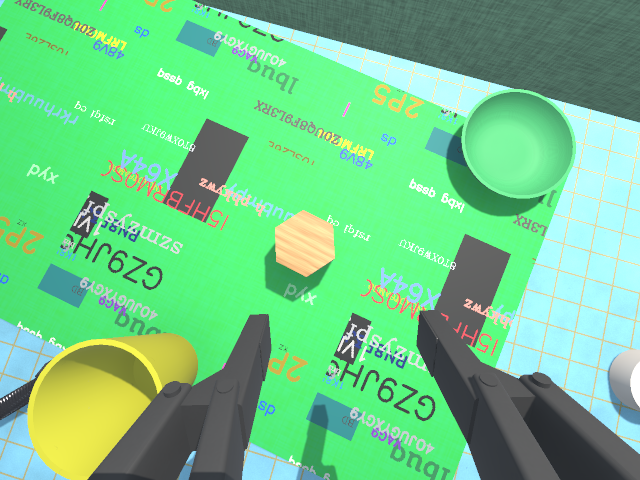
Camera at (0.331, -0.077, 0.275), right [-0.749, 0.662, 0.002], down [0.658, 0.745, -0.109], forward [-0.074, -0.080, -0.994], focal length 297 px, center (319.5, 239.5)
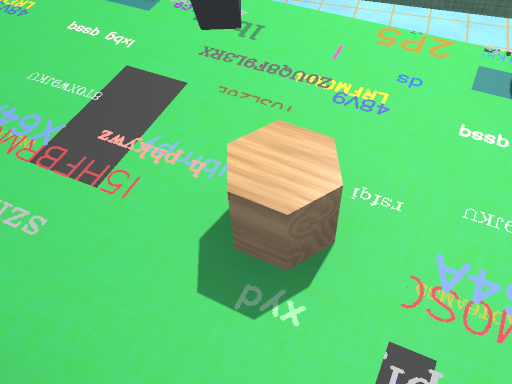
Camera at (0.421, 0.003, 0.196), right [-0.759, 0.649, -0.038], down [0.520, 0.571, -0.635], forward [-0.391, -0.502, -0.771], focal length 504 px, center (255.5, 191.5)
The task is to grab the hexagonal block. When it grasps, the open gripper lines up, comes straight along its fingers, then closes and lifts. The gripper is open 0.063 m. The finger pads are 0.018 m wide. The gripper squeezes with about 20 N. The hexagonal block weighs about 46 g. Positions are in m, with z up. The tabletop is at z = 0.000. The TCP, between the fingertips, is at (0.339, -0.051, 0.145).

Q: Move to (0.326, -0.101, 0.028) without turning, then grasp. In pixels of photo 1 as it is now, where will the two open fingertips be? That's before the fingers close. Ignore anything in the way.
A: (267, 247) and (342, 245)

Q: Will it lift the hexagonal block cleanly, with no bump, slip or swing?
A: Yes

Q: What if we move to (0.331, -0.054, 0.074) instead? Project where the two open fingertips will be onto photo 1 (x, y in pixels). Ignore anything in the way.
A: (294, 300) and (389, 297)

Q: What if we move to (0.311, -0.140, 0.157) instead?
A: (179, 127) and (331, 124)

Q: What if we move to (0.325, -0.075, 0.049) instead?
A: (285, 270) and (368, 268)

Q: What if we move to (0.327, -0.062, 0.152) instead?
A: (272, 295) and (427, 291)
